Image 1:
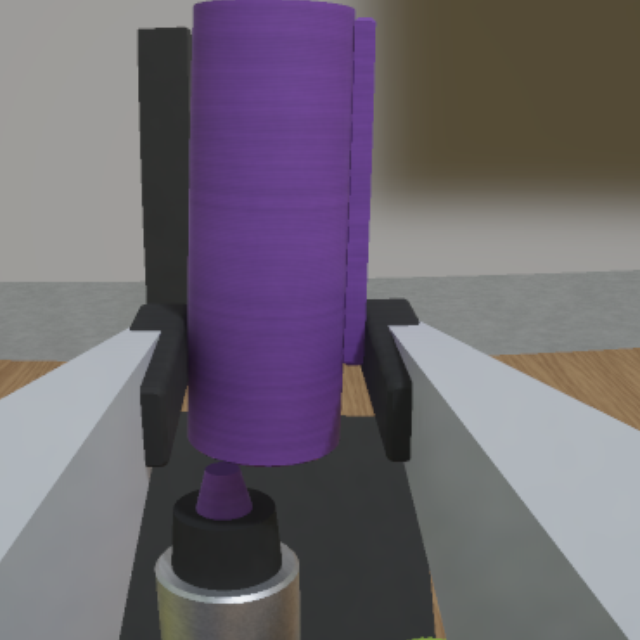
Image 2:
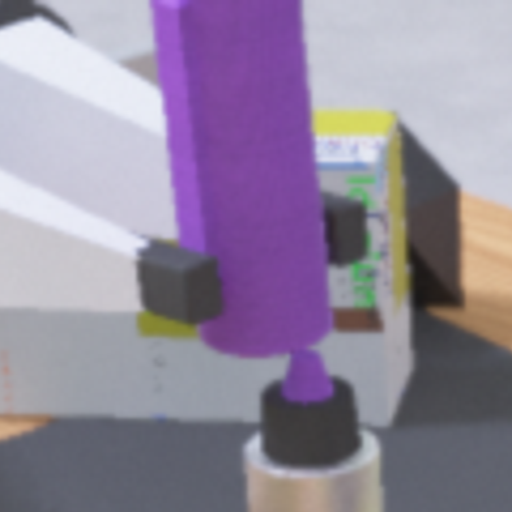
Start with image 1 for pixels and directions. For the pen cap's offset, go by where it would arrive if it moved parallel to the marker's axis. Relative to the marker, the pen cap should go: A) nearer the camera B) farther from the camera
B
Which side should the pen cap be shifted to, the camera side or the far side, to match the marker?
The far side, 2 mm.
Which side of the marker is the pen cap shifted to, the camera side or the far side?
The camera side, 2 mm.
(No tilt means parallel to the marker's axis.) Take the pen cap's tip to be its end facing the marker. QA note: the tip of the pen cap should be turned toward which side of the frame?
Right
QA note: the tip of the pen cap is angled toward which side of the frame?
Left
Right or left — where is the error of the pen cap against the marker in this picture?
Right
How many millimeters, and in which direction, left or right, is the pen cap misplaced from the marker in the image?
6 mm, right
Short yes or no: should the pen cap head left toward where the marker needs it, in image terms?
Yes
